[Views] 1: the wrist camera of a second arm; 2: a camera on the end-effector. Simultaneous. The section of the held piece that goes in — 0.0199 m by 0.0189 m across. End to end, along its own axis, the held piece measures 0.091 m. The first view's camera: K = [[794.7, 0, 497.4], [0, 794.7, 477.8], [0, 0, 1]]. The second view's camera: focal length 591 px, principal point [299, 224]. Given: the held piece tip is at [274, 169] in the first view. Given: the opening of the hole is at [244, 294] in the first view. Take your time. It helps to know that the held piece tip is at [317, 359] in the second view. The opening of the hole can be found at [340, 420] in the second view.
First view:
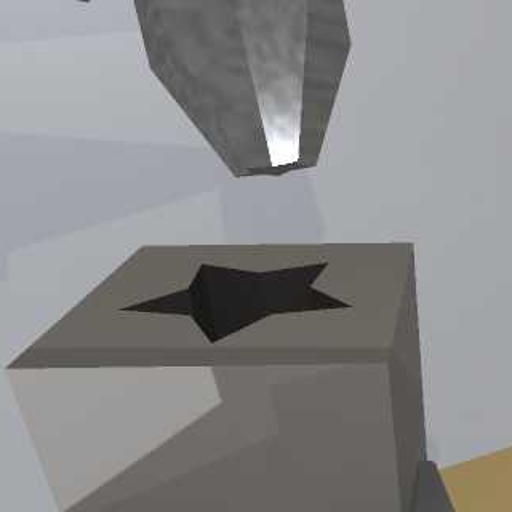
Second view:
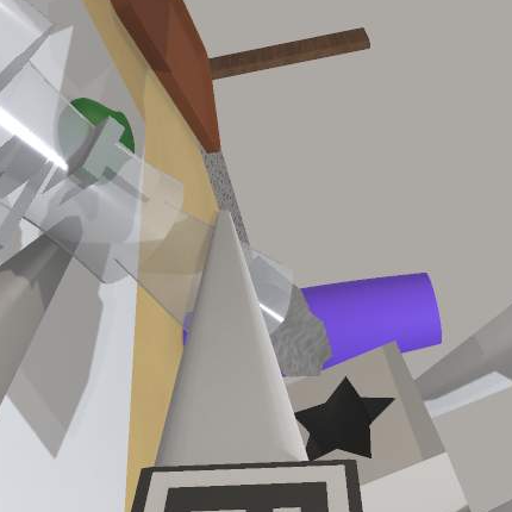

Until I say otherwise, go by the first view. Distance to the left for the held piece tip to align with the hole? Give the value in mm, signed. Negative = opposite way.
5
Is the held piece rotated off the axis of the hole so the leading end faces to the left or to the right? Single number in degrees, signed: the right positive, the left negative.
3.0
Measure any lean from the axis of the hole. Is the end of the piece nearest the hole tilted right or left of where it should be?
right
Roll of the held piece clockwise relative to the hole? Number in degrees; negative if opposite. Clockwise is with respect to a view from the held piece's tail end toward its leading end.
25.5
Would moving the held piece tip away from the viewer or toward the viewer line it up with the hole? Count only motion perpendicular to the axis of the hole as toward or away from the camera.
Away
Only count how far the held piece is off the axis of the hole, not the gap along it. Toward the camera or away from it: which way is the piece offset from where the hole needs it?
Toward
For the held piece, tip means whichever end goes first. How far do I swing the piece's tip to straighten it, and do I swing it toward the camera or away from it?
20.7°, away from the camera
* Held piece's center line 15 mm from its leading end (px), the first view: [239, 3]
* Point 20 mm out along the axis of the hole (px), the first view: [206, 93]
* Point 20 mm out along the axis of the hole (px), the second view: [306, 354]
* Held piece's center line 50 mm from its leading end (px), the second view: [135, 227]
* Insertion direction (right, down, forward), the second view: [0.37, 0.81, 0.45]
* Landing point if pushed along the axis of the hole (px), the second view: [338, 401]
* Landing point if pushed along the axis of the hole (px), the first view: [294, 296]
